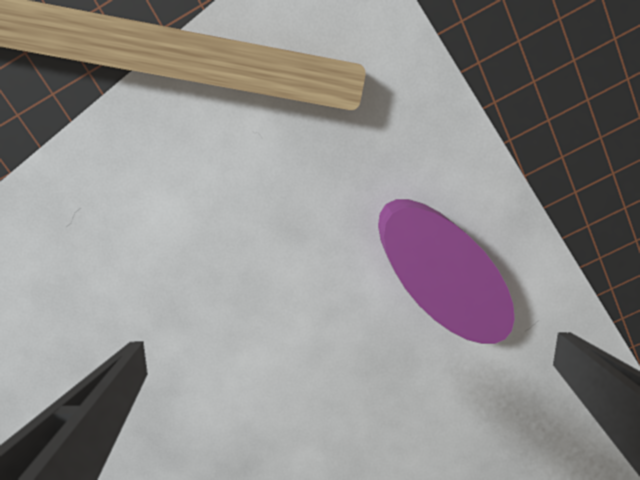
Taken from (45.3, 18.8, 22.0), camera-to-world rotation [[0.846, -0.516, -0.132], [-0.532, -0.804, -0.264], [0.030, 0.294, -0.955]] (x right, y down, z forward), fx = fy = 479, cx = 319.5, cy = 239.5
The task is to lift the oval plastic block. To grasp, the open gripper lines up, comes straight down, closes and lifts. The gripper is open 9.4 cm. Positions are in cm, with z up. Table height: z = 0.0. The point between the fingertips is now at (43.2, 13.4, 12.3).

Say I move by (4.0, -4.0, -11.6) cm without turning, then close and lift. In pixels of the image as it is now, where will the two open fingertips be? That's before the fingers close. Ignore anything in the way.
(346, 247) and (544, 244)

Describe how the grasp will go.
It's held firmly, and lifts cleanly.

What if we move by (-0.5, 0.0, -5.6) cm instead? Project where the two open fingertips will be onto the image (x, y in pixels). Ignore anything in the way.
(186, 279) and (461, 274)

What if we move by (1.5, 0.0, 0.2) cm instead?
(199, 328) and (621, 319)
